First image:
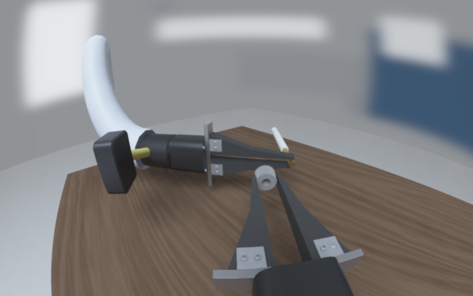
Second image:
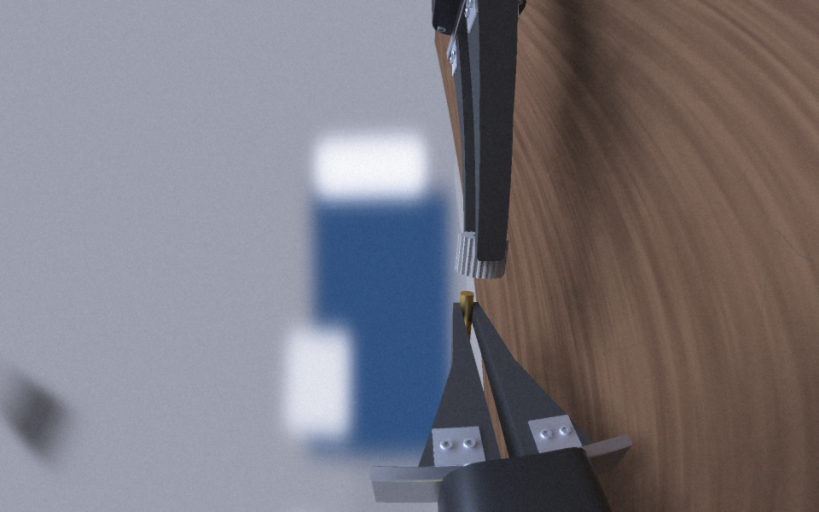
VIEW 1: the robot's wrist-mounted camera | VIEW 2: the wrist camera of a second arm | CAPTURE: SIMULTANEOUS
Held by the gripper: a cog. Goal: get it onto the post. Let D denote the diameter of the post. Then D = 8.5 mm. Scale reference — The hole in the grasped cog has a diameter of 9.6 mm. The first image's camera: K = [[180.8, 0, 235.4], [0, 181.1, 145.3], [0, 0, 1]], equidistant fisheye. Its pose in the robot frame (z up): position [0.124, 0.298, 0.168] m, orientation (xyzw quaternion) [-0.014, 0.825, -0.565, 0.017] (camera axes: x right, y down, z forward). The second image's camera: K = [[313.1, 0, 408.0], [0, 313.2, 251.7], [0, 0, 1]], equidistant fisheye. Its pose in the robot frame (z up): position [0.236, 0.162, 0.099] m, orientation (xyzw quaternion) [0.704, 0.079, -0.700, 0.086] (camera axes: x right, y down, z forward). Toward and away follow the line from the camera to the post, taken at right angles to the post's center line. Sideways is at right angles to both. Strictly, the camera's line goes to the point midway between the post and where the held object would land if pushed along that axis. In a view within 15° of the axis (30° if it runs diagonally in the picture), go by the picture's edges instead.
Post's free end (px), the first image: [292, 165]
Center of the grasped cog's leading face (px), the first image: [264, 173]
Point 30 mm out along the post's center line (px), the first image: [298, 177]
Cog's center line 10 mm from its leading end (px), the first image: [265, 178]
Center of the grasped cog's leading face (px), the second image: [479, 271]
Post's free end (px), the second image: [467, 293]
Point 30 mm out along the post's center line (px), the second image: [469, 244]
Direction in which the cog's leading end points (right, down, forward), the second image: [-0.06, 0.97, 0.23]
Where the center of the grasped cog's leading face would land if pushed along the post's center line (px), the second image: [475, 321]
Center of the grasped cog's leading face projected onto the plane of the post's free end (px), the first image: [262, 163]
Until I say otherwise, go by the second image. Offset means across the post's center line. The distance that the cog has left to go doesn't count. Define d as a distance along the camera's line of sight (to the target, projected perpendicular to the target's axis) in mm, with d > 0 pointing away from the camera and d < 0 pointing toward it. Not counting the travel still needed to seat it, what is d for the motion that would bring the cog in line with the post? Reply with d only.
38.5
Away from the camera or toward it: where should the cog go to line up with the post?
Away from it
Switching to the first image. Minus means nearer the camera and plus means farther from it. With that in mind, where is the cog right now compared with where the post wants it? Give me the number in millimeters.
-17.2 mm
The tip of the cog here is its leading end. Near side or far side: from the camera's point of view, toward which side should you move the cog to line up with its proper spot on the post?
Far side
